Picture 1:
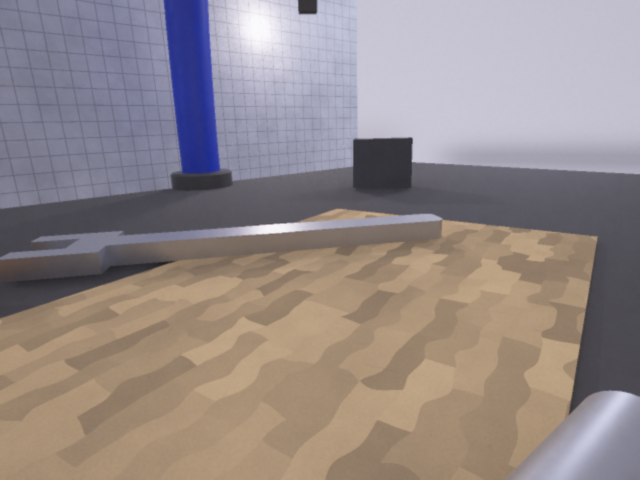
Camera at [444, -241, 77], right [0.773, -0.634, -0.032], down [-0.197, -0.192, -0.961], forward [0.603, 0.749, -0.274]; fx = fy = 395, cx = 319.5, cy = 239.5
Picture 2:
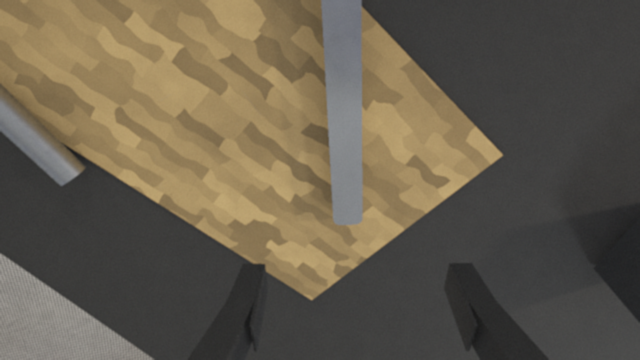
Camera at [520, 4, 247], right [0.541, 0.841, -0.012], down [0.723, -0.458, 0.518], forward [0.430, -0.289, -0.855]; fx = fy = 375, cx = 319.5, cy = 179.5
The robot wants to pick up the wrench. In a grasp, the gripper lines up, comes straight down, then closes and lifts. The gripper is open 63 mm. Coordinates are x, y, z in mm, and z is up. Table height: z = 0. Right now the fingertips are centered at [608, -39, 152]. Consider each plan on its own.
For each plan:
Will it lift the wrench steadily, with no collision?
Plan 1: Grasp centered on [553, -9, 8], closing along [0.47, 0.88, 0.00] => Yes
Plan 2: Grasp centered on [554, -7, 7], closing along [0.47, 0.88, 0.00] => Yes
